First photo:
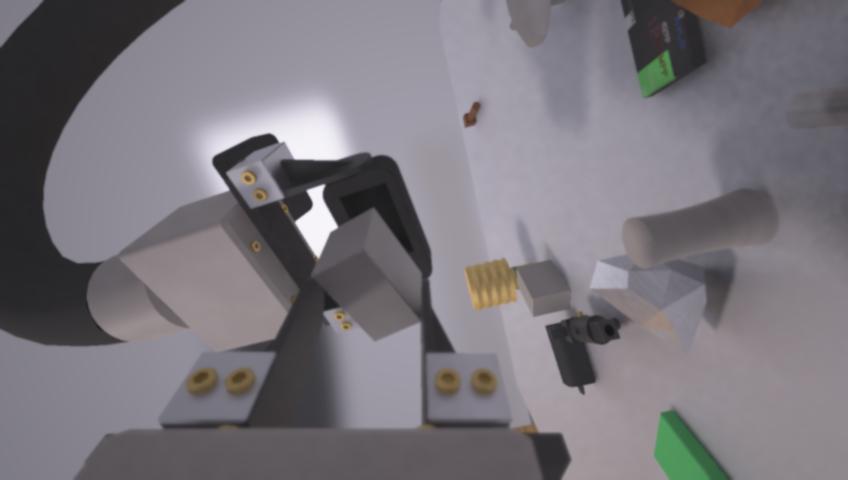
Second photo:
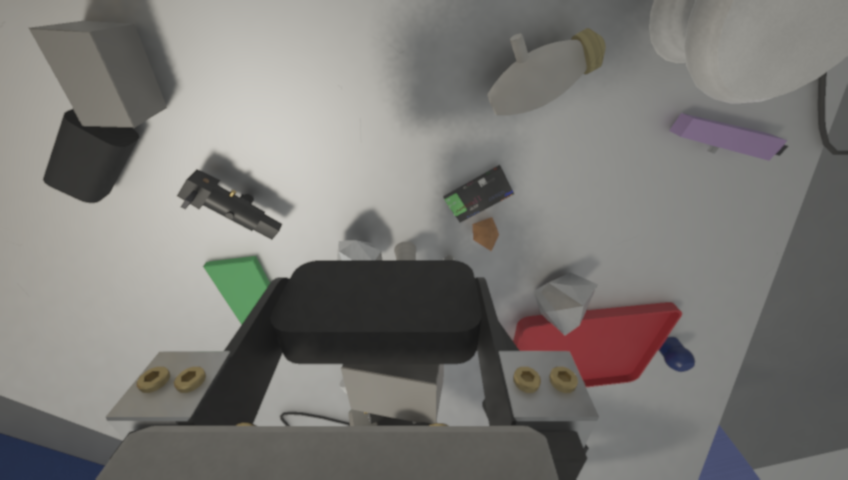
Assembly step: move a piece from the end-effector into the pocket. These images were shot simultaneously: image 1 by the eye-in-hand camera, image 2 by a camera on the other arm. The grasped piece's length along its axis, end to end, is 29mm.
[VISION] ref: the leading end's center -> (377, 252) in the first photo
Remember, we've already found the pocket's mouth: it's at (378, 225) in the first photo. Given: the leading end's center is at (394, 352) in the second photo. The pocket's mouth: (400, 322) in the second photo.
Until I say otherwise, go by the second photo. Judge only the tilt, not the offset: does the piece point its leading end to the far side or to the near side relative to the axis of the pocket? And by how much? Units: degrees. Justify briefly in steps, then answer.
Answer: Leading end at (394, 352)
20 mm back along its center line: (397, 382)
If it were straight, that would be at (397, 382)
The difference has a component of 0.0 px to the far side
At about 2.17 px/mm, that's 0.0 / 2.17 = 0.0 mm
Its rear end leans asin(0.0 / 20) = 0° that way
=> 0°
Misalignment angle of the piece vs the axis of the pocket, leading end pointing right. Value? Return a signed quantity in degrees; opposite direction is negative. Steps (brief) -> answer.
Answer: Leading end at (394, 352)
20 mm back along its center line: (397, 382)
If it were straight, that would be at (397, 382)
The difference has a component of 0.7 px right
At about 2.39 px/mm, that's 0.7 / 2.39 = 0.3 mm
Its rear end leans asin(0.3 / 20) = 1° that way, so its leading end points left
=> -1
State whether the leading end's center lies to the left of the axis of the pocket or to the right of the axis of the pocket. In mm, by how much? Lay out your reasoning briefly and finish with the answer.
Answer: Leading end at (394, 352), pocket at (400, 322)
Gap along the axis ≈ 17.1 mm
Pushed straight in, it lands at (392, 321)
Its miss has a component of 8.2 px left
Scale that way ≈ 2.81 px/mm
Offset = 8.2 / 2.81 = 2.9 mm
=> Left, 2.9 mm
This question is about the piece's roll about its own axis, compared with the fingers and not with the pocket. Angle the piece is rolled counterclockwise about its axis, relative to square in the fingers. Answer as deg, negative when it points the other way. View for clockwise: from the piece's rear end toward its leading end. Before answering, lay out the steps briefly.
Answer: Across its leading end, its midline runs from (350, 345) to (440, 360)
Square in the fingers, that would run from (348, 366) to (438, 339)
So it's rolled about 32° counterclockwise
=> 32
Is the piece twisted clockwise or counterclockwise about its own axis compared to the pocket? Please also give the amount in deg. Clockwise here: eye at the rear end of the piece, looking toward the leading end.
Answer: Counterclockwise, 12°
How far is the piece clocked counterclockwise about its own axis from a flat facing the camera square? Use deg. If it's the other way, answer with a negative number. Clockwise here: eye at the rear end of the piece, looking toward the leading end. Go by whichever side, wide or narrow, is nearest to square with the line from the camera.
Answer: 20
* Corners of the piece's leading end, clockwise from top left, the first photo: (330, 231), (373, 207), (421, 272), (381, 291)
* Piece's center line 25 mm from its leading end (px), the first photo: (370, 293)
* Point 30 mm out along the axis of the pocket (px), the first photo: (371, 266)
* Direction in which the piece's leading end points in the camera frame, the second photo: [-0.01, -0.83, -0.56]
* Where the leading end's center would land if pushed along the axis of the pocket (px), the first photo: (381, 231)
